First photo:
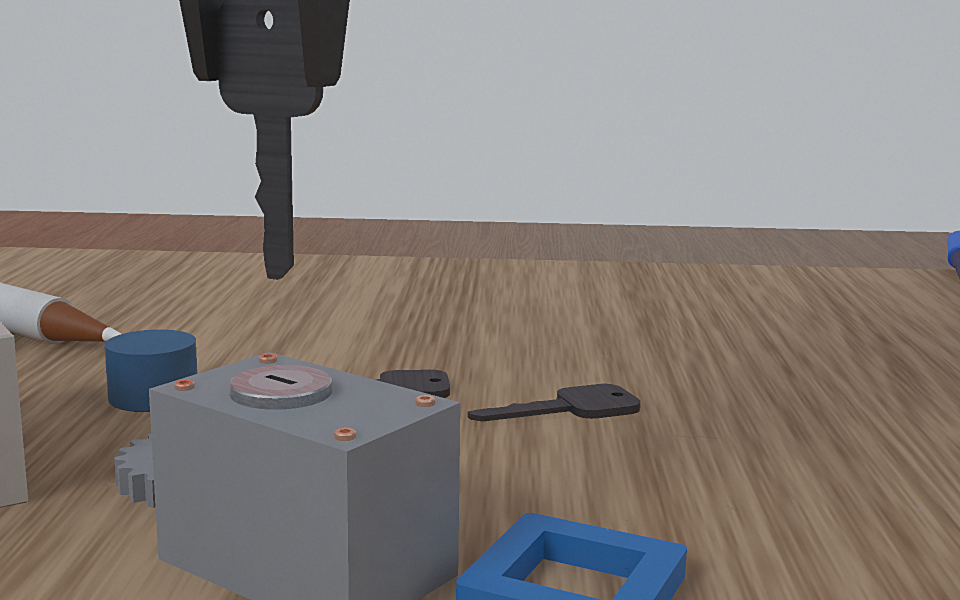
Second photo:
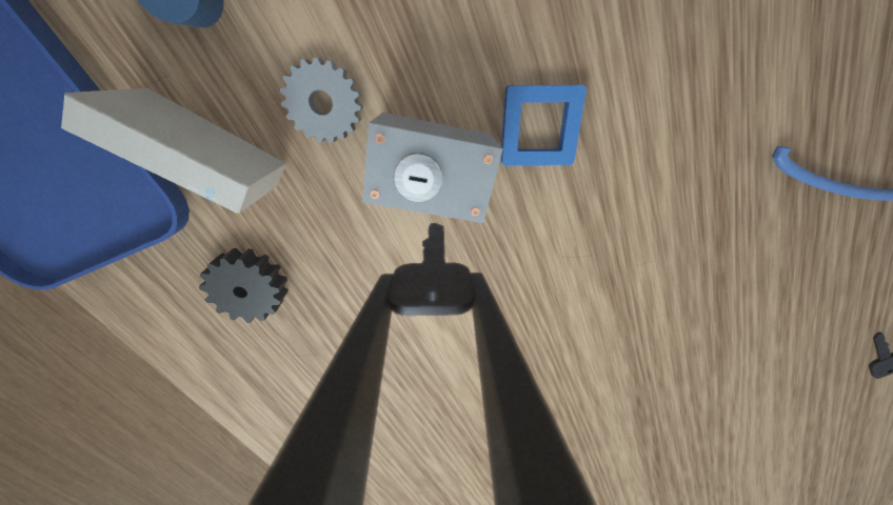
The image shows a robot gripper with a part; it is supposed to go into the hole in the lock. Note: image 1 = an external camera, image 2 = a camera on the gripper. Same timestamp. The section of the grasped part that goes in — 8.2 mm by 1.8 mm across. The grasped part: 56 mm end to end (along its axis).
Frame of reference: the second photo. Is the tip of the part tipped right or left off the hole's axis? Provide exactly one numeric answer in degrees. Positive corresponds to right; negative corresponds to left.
0

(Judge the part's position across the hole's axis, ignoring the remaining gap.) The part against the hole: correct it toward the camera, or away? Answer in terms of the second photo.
toward the camera

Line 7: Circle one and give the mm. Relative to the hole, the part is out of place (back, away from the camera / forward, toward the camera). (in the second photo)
Back, away from the camera, 10 mm

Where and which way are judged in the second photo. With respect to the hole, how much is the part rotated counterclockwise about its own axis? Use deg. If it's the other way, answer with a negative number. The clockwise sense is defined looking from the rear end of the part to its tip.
11

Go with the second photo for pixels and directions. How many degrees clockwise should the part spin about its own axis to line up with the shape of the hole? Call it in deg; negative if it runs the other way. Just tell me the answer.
11

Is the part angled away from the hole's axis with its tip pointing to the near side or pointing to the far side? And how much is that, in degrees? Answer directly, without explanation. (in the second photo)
0 deg

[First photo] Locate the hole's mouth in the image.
(280, 379)

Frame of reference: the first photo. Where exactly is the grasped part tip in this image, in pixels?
(275, 278)

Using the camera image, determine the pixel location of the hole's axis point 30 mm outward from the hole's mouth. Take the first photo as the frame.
(277, 247)

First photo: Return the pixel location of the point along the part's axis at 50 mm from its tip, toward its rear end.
(269, 29)

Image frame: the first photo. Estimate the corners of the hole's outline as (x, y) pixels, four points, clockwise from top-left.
(263, 377), (271, 374), (298, 382), (291, 384)

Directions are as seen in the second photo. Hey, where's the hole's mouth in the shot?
(418, 179)

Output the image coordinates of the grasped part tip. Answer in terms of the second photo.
(433, 225)

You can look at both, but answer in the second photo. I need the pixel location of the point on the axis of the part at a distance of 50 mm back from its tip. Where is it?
(431, 296)

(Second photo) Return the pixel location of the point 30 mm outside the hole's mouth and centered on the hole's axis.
(414, 201)

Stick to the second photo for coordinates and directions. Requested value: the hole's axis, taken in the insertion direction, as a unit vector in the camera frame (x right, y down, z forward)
[-0.02, -0.47, 0.88]

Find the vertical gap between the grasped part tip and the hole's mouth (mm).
26 mm

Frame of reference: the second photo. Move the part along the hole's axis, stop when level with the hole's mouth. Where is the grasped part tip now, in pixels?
(434, 202)

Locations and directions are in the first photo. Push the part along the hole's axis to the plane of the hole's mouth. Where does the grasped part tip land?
(278, 399)

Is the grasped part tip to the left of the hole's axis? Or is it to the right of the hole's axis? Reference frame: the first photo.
left

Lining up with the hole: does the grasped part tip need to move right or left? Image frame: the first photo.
right
